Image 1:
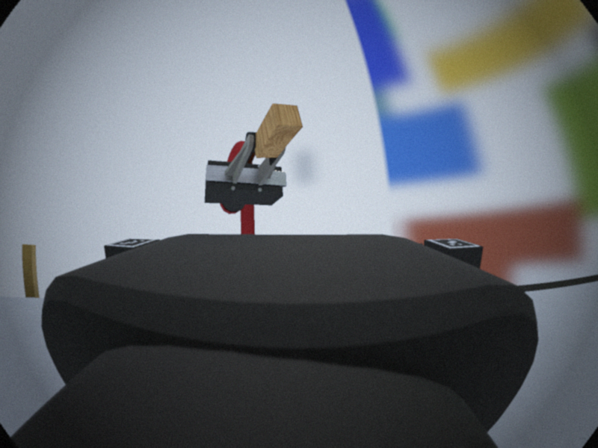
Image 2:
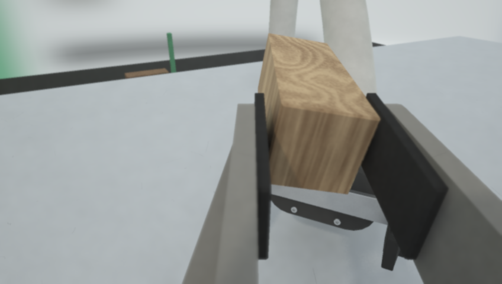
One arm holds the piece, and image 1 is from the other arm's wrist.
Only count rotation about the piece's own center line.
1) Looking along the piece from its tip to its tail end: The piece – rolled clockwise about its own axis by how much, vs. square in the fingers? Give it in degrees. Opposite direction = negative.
-10
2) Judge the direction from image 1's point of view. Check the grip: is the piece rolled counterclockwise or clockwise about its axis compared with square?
counterclockwise
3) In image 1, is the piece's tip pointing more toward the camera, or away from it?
toward
